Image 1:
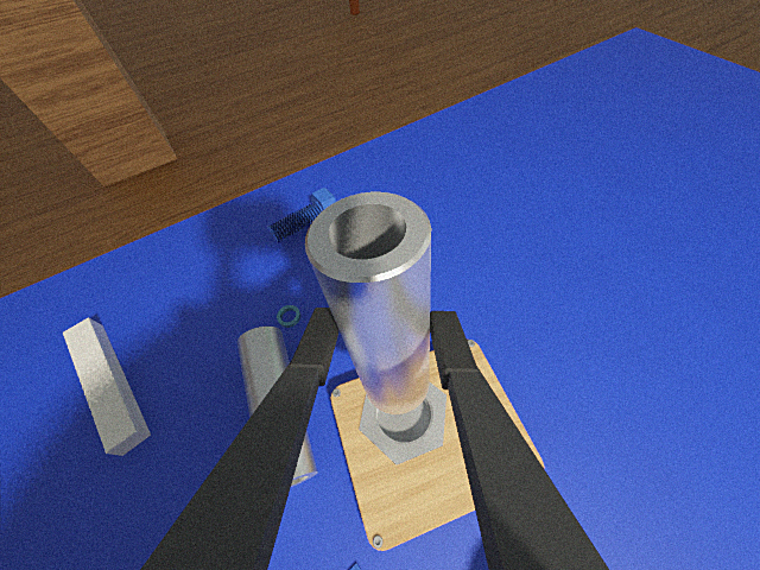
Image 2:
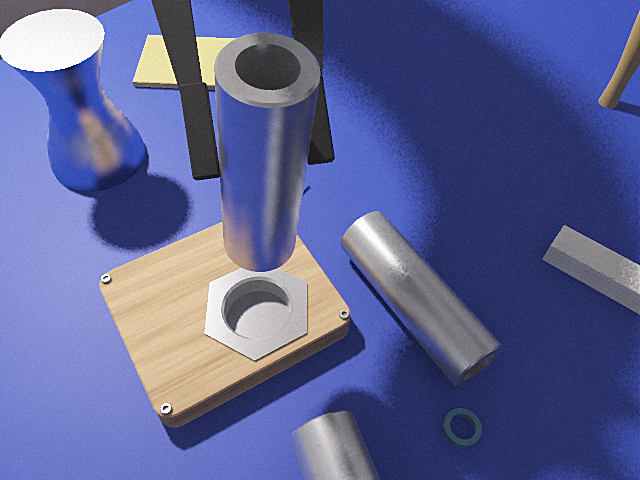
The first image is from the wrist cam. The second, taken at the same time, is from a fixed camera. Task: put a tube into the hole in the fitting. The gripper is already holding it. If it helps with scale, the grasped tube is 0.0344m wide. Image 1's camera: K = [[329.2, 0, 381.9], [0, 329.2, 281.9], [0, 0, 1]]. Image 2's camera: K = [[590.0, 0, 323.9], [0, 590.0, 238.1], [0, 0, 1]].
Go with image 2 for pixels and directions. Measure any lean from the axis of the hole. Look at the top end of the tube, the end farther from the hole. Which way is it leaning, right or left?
Right
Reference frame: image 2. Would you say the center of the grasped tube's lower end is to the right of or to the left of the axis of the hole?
right
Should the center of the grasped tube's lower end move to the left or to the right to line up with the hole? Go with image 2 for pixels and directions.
left
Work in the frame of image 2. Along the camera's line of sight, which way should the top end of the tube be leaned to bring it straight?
Away from the camera
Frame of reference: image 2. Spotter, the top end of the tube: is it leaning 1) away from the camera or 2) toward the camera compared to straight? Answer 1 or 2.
2
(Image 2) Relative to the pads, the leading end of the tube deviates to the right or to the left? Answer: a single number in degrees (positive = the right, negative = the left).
-6.5
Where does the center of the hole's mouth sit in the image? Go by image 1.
[403, 412]
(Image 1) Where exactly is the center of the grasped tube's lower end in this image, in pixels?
[396, 380]
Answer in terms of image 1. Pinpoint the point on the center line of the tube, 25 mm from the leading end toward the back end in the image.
[392, 360]
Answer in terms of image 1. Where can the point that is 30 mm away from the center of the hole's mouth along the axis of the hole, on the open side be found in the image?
[404, 401]
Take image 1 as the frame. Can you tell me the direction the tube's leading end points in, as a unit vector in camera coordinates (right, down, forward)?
[0.11, 0.61, 0.79]
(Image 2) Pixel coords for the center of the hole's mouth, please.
[257, 307]
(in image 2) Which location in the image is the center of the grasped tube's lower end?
[259, 240]
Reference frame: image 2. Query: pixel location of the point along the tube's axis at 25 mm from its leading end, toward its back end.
[261, 211]
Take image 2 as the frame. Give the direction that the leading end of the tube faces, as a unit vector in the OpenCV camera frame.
[-0.12, 0.52, 0.85]
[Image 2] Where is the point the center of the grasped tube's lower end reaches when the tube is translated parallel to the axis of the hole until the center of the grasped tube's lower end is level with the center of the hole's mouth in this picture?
[266, 309]
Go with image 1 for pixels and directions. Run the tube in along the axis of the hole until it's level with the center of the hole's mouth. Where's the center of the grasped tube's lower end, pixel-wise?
[396, 408]
